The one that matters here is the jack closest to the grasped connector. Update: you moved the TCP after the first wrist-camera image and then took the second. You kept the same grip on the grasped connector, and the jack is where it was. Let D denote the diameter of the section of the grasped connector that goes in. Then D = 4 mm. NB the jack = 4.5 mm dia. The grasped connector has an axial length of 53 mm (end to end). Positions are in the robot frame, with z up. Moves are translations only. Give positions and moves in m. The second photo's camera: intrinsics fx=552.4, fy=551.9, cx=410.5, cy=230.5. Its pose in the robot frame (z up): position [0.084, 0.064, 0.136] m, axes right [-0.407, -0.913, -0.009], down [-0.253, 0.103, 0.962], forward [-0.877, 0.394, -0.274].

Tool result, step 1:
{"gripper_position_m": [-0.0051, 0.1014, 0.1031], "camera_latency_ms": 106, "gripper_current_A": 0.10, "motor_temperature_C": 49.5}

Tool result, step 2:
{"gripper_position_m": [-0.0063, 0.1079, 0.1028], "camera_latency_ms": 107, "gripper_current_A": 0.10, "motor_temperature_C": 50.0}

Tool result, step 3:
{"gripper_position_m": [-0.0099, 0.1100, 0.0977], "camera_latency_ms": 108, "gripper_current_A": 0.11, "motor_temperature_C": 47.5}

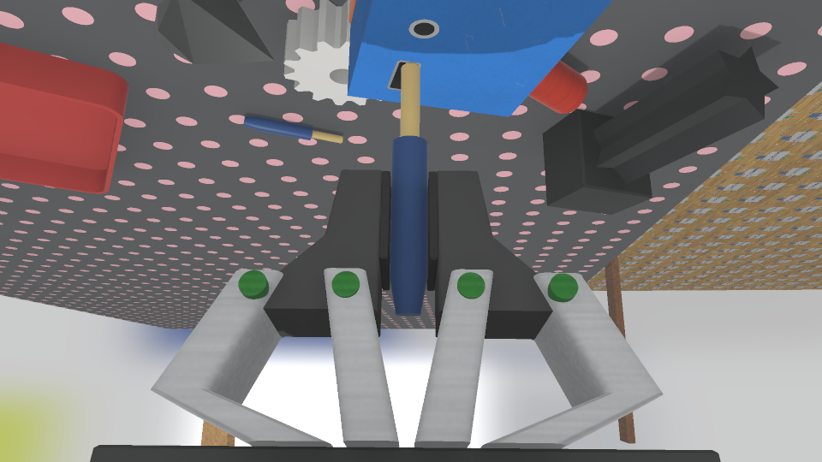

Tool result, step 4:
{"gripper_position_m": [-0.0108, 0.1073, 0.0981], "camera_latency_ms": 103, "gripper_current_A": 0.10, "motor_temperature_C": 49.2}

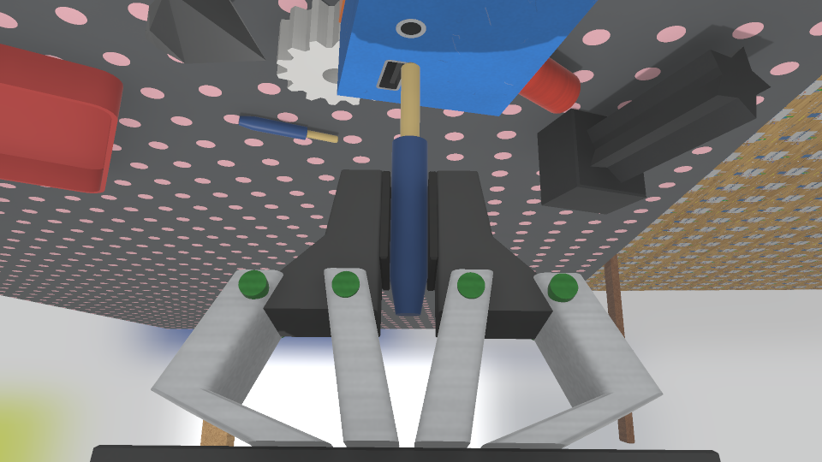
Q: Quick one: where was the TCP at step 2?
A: [-0.0063, 0.1079, 0.1028]

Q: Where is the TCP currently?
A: [-0.0108, 0.1073, 0.0981]

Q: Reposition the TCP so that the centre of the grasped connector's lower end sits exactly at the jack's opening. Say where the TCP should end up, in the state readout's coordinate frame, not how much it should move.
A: [-0.0106, 0.1072, 0.0890]
